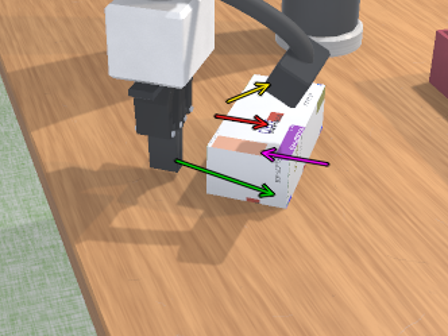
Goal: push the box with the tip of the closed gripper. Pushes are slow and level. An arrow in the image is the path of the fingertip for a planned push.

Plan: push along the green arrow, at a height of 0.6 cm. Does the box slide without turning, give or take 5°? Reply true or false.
false
